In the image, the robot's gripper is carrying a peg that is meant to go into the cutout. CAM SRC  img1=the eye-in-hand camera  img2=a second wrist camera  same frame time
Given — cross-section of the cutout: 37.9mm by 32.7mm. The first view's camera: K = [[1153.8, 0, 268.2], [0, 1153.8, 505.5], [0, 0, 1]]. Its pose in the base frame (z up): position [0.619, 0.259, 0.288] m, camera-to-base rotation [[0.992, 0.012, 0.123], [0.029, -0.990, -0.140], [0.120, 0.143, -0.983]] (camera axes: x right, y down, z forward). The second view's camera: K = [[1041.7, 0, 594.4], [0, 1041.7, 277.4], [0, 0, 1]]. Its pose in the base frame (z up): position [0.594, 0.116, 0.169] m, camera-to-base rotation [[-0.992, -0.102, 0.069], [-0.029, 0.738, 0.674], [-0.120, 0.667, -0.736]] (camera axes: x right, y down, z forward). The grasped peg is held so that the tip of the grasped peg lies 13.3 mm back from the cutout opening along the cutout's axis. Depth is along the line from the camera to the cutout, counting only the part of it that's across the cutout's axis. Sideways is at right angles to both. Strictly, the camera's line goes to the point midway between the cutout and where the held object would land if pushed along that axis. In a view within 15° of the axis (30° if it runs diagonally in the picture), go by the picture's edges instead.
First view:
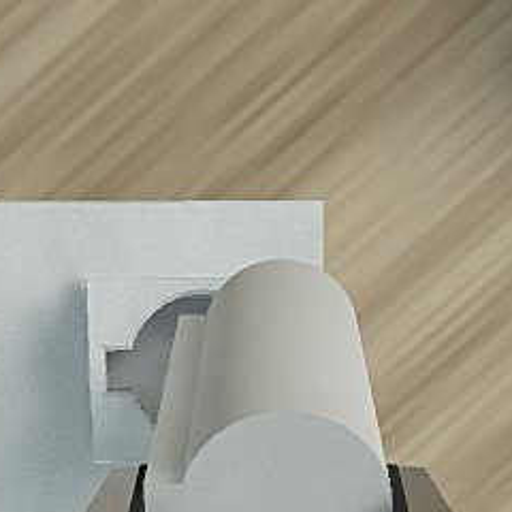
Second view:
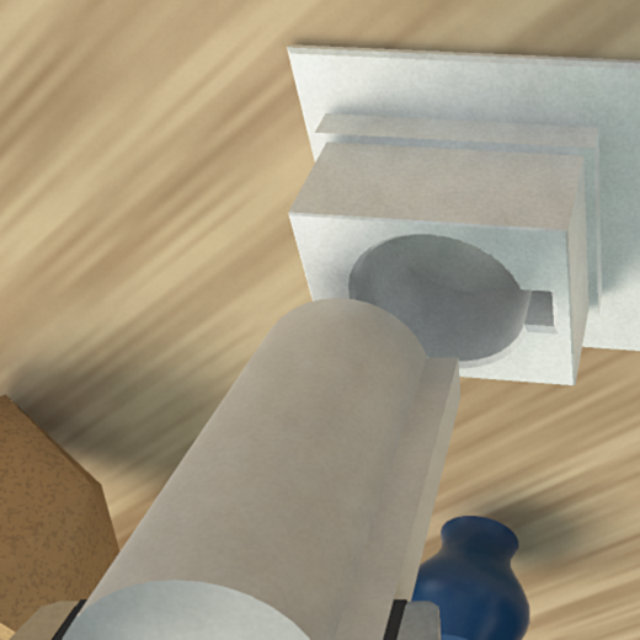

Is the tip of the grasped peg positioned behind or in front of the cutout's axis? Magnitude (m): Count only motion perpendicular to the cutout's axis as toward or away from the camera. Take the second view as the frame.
0.0127 m behind

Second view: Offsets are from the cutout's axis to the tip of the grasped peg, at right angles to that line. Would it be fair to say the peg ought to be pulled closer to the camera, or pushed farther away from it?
pulled

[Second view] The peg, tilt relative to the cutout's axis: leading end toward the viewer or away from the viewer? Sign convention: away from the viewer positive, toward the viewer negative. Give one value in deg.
+21

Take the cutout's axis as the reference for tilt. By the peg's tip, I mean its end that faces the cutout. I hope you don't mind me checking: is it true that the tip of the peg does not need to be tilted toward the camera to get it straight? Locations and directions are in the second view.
No
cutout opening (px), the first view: (203, 369)
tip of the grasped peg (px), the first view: (280, 334)
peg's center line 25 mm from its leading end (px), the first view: (282, 378)
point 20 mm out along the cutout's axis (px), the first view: (210, 371)
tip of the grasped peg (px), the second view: (345, 377)
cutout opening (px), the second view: (439, 305)
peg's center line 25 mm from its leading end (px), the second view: (310, 449)
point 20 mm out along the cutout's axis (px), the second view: (412, 384)
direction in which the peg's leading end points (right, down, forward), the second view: [0.00, -0.38, 0.92]
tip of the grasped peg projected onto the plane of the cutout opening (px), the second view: (365, 326)
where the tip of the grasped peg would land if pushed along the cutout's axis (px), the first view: (273, 334)

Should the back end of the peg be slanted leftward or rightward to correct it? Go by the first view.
It should be slanted rightward.
